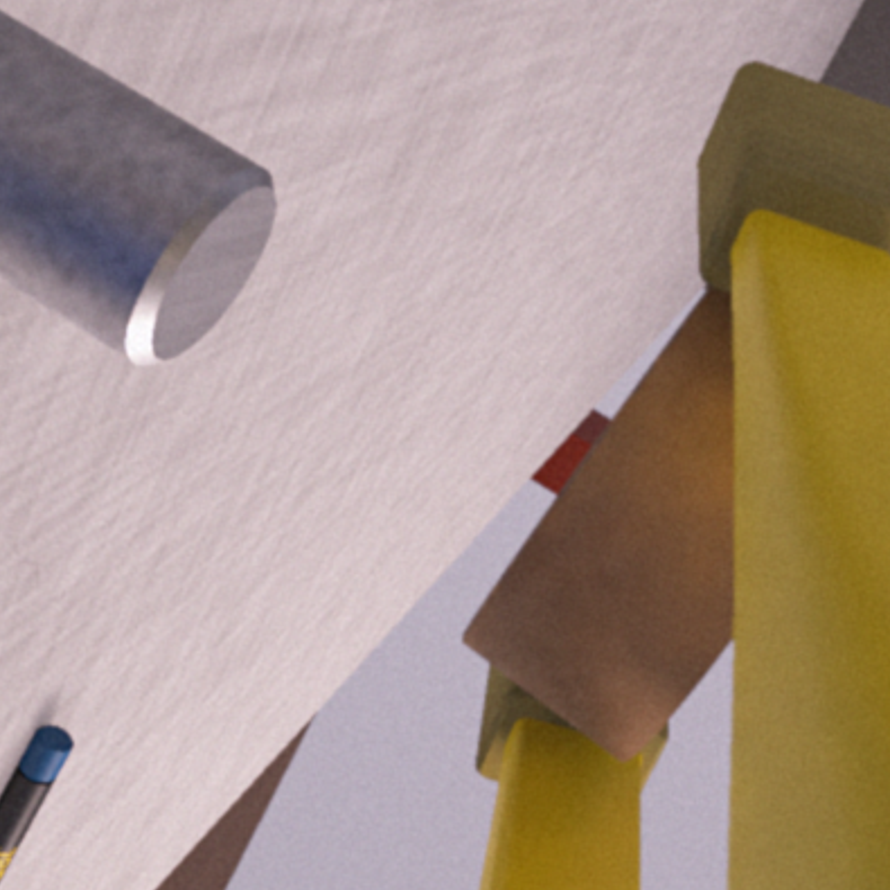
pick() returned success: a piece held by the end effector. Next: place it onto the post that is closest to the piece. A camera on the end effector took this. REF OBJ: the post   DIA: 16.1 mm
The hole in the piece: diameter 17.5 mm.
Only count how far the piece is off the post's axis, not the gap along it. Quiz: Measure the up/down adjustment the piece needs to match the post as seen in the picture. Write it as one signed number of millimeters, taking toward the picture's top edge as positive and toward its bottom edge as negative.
-4.9 mm
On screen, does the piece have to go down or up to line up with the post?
Down
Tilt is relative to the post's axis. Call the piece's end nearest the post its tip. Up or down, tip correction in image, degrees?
Down 5°
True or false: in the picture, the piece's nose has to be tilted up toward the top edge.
False
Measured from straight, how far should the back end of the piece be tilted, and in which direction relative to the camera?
4°, toward the camera
